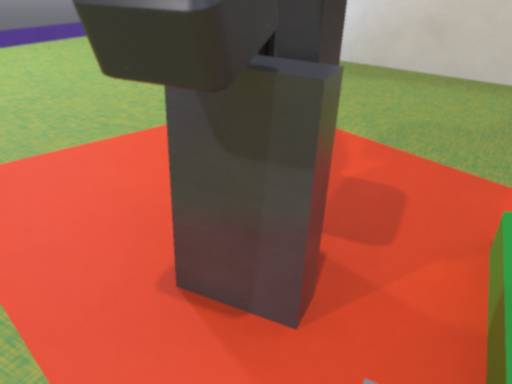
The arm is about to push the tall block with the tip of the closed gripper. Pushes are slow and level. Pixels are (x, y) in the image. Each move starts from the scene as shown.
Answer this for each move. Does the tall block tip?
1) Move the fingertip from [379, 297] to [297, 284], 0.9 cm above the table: No
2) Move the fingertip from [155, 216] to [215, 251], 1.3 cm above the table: No
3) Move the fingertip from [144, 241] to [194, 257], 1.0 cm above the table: No
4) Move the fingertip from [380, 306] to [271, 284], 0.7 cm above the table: No
